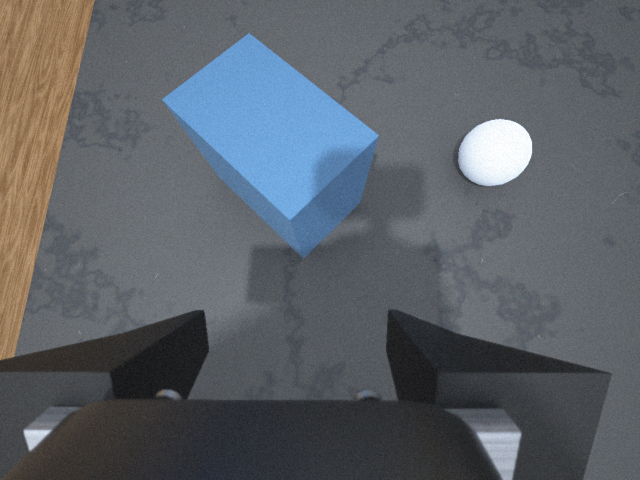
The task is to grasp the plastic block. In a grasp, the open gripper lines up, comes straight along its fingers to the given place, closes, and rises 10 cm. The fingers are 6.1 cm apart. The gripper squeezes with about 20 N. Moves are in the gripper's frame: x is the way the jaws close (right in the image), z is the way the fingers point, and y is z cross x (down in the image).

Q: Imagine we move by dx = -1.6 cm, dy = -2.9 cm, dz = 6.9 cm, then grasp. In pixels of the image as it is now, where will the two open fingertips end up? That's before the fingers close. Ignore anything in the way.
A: [221, 214] and [333, 213]

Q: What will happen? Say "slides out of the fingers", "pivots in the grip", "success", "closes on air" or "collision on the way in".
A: slides out of the fingers
